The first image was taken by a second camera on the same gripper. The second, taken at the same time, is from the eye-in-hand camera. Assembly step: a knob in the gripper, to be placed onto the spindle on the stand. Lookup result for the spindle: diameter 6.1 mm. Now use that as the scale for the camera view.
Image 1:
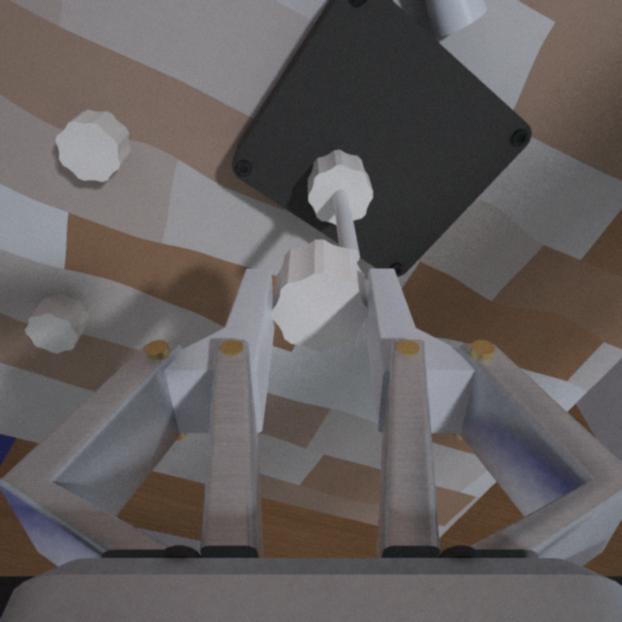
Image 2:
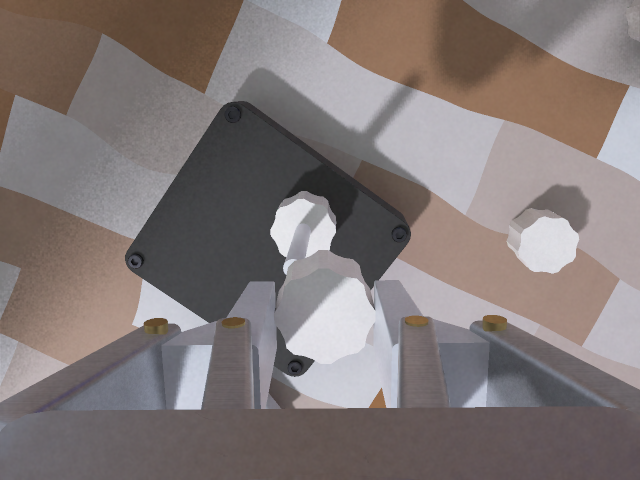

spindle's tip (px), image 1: (350, 256)
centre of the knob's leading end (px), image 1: (320, 278)
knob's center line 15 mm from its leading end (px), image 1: (320, 308)
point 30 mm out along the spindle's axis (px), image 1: (358, 311)
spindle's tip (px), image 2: (293, 268)
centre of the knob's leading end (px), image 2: (324, 293)
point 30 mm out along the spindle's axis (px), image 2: (283, 304)
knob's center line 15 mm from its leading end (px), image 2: (324, 313)
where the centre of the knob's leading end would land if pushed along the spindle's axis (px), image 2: (326, 275)
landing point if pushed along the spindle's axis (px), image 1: (318, 251)
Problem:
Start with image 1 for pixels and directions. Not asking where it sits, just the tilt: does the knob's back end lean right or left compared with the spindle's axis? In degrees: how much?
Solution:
left, 1.8°
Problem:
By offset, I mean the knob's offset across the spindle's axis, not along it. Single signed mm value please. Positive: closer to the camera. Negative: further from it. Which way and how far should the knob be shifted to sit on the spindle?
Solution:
-3.3
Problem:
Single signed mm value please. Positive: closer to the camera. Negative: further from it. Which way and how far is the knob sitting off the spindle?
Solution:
3.3
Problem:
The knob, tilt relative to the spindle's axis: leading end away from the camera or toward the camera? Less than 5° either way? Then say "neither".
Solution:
neither
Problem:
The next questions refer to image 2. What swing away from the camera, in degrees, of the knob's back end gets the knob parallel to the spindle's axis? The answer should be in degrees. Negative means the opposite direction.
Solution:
1.1
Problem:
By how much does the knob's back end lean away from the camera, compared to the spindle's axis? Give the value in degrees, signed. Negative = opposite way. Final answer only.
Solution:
-1.1
